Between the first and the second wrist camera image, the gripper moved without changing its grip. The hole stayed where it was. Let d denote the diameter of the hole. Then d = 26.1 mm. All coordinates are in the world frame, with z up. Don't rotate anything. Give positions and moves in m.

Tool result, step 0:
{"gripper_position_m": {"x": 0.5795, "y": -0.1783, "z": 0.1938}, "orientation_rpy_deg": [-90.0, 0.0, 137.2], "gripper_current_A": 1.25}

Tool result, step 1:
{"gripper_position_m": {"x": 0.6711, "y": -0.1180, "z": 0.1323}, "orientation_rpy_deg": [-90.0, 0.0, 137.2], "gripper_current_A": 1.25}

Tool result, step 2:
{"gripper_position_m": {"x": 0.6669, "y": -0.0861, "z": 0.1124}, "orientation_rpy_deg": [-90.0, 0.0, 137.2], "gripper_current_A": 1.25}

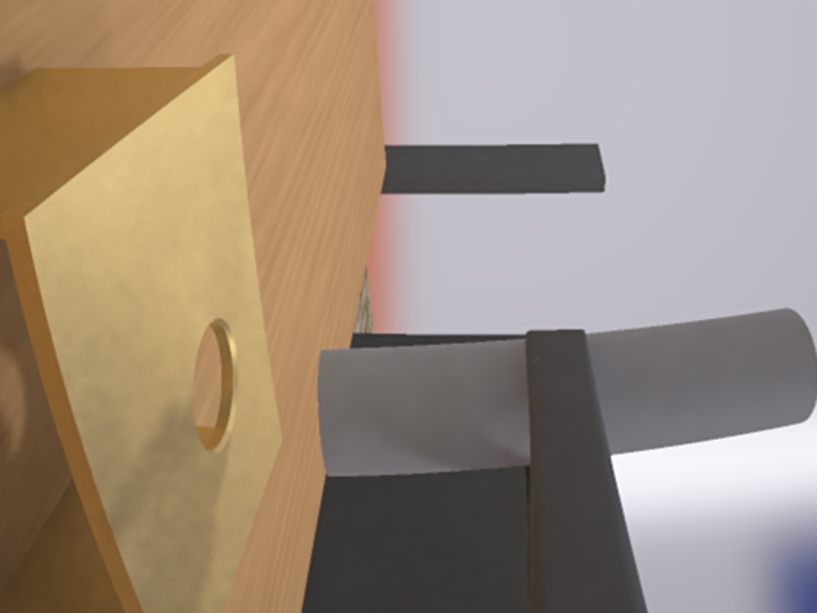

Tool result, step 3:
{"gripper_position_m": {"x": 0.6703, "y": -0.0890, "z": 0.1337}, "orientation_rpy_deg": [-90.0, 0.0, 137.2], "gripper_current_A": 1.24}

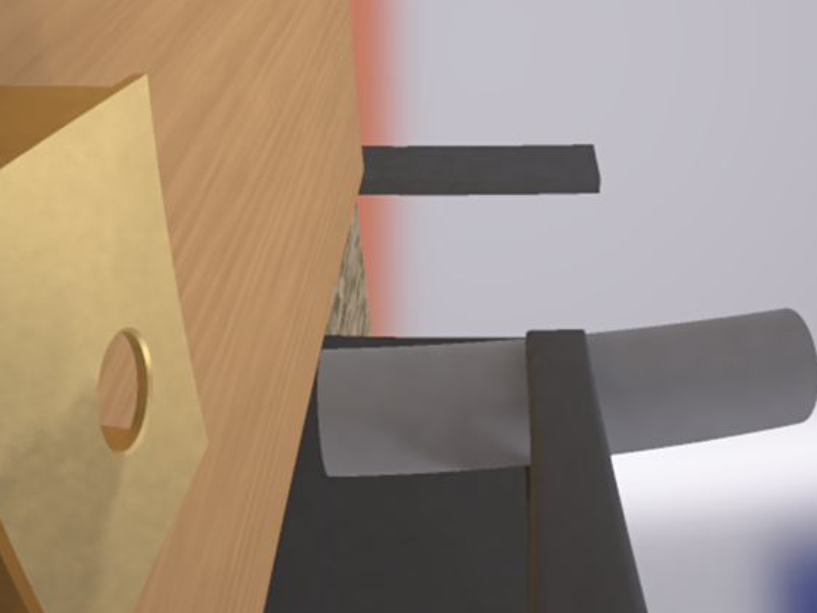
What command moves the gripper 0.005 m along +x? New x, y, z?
{"x": 0.6753, "y": -0.0890, "z": 0.1337}

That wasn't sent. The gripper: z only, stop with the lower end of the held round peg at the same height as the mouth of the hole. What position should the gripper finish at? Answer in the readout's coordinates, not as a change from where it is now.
{"x": 0.6703, "y": -0.0890, "z": 0.0905}

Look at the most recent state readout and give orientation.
[-90.0, 0.0, 137.2]
